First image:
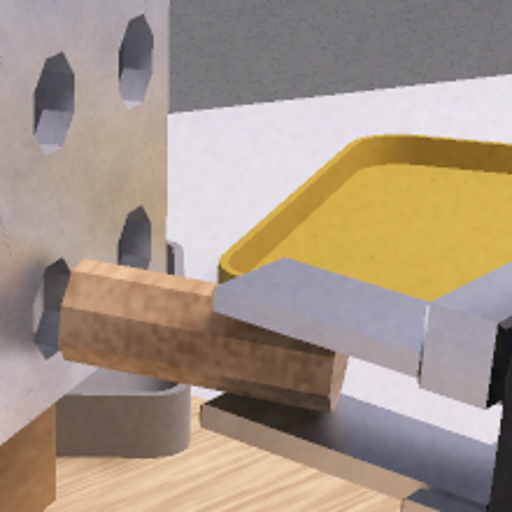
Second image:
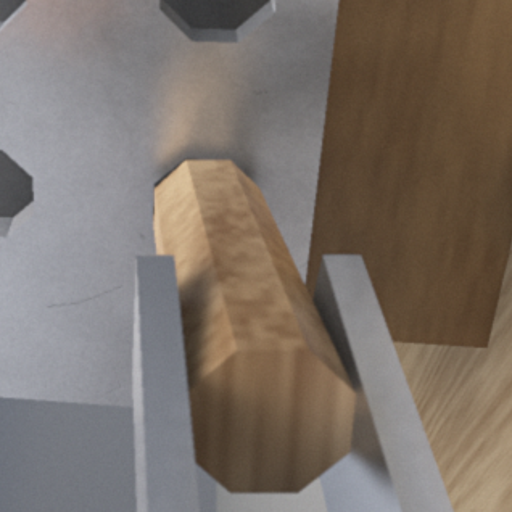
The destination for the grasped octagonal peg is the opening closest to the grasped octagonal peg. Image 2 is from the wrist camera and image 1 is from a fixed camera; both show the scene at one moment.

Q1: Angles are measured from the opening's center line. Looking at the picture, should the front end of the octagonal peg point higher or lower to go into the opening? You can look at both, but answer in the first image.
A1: lower

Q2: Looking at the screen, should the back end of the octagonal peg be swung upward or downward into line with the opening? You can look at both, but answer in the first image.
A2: upward

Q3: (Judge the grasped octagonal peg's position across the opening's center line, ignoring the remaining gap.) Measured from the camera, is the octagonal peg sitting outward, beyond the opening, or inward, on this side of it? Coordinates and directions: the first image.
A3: Outward

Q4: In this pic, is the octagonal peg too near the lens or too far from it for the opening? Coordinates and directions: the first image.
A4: Too far

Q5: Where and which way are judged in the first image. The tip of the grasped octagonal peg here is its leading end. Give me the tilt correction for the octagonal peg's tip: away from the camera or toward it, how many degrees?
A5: Away from the camera, 8°

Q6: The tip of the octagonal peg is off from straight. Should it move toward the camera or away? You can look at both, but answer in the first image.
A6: away

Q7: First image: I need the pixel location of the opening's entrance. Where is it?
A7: [54, 308]

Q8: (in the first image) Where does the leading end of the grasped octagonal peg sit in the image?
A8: [73, 309]

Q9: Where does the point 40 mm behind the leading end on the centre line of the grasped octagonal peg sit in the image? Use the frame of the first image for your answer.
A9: [293, 351]

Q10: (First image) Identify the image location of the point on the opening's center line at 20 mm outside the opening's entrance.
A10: [158, 323]

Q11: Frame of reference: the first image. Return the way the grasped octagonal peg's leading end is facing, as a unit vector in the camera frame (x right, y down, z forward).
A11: [-0.95, -0.15, 0.28]

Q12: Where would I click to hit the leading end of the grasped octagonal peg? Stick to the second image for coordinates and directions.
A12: [206, 208]

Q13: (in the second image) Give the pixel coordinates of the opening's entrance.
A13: [205, 205]

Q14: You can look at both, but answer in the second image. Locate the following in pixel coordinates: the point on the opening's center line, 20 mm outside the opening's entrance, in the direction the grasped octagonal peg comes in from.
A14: [209, 281]

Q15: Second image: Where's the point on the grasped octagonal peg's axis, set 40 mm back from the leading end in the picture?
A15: [252, 369]

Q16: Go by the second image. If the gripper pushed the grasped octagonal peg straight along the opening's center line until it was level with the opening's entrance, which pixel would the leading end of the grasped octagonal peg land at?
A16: [206, 198]

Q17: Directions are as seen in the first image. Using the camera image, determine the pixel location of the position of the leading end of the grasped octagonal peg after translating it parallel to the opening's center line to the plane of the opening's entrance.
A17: [57, 306]

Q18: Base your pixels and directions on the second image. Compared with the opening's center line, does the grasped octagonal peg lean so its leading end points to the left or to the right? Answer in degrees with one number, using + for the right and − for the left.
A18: -6

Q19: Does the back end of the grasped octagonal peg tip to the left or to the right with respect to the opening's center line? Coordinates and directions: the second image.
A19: Right

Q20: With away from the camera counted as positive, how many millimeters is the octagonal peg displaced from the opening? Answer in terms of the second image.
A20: -1.3 mm

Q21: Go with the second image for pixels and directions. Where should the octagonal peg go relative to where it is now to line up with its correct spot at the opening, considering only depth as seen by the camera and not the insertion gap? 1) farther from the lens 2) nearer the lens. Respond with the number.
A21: 1
